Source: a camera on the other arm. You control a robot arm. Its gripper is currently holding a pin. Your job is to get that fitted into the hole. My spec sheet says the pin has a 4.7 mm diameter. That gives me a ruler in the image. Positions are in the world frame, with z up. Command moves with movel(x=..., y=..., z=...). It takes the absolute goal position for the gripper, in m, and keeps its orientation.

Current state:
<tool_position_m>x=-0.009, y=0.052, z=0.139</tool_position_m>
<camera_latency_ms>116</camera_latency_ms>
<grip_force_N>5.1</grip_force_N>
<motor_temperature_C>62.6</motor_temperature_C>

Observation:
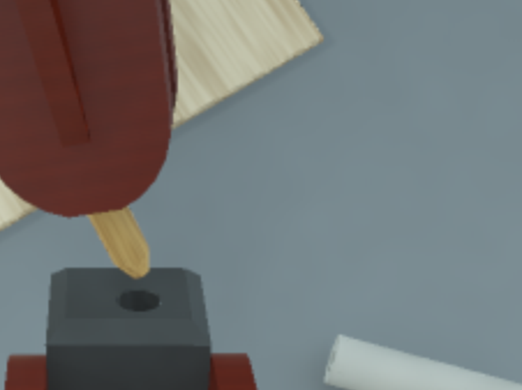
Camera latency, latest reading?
116 ms
